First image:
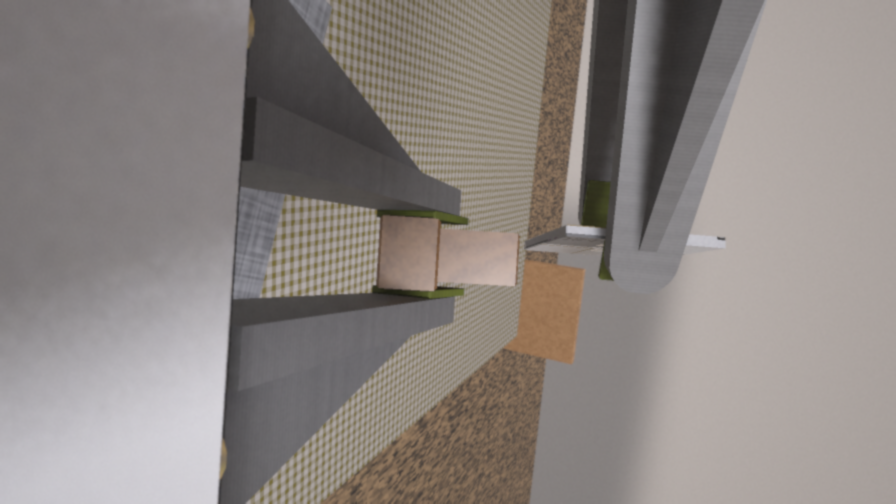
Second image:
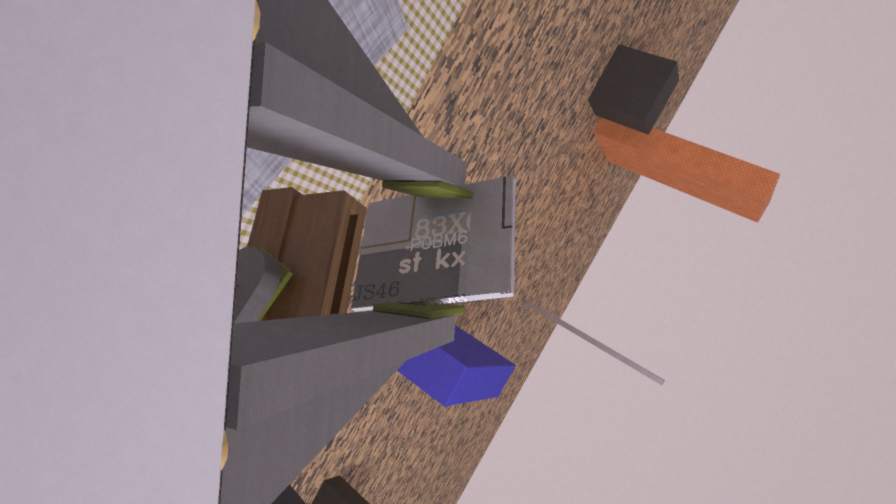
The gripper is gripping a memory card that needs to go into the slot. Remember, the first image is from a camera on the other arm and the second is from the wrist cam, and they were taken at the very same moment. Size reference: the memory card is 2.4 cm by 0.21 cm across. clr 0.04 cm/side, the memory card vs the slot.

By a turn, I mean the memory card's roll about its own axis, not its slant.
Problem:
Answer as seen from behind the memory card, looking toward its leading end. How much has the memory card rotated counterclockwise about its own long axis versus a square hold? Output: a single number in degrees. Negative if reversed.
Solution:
-26
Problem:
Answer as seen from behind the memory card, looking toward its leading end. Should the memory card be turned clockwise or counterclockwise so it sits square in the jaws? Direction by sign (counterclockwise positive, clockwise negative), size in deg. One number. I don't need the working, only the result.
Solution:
26
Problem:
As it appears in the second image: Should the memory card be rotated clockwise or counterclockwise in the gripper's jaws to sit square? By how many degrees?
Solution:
Counterclockwise, 26°
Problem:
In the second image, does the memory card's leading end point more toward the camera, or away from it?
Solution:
Away
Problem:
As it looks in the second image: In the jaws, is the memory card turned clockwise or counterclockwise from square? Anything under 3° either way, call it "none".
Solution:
Clockwise
